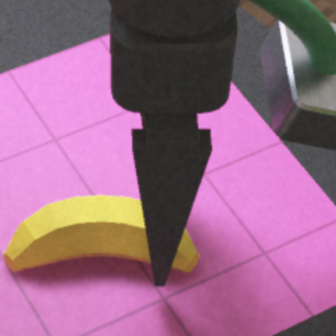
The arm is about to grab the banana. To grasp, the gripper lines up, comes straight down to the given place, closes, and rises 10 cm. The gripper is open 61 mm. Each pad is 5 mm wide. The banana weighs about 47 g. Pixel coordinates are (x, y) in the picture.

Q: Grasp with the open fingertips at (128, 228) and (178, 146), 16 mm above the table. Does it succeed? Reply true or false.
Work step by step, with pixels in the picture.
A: Way in: a finger hits the banana at (122, 216).
Answer: false
